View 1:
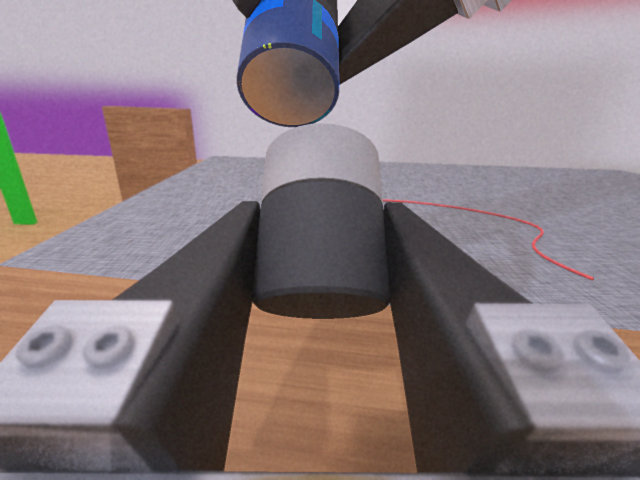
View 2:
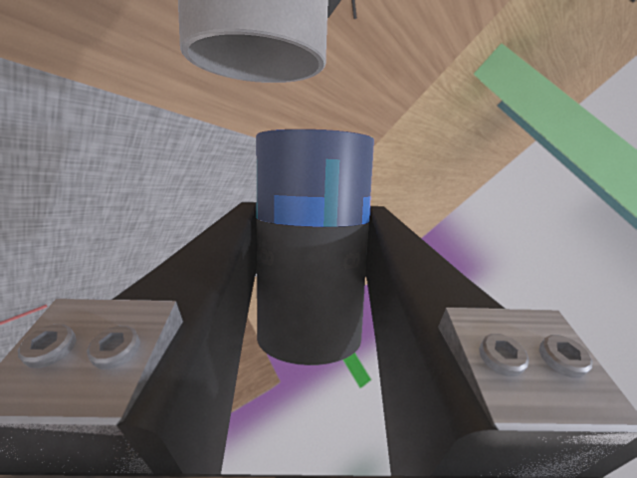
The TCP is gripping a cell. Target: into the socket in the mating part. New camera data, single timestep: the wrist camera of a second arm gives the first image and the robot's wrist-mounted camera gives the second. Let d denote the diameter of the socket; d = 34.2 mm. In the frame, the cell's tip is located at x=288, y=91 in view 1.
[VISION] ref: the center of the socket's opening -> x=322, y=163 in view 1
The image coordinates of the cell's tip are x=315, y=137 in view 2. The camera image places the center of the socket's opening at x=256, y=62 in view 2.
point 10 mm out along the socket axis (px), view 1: x=322, y=139
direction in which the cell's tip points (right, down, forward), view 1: [-0.01, 0.92, -0.40]
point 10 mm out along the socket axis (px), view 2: x=256, y=101
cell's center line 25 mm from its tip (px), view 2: x=312, y=224
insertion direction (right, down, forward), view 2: [0.03, -0.98, -0.19]
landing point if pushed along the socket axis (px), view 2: x=317, y=65
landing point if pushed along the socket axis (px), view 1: x=285, y=137

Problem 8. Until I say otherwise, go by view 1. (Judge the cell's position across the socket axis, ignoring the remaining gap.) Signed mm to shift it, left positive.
-11.7 mm

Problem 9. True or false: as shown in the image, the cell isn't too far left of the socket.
False

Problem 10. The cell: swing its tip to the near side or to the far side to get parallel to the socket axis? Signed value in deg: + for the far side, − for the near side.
0.0

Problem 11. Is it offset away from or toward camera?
Toward

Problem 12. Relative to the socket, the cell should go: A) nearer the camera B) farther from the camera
B

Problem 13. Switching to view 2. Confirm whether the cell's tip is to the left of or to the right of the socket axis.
right
